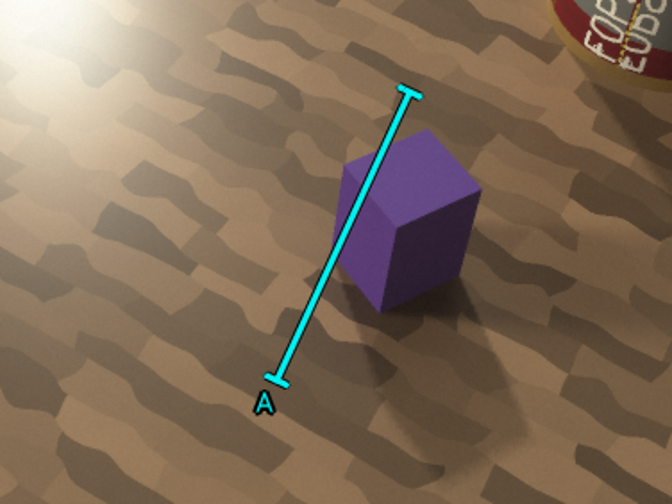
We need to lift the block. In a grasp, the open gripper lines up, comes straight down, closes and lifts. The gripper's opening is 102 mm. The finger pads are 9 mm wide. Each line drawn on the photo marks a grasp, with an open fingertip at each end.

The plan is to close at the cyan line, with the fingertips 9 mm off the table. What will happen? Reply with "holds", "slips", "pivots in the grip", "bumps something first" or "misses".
slips
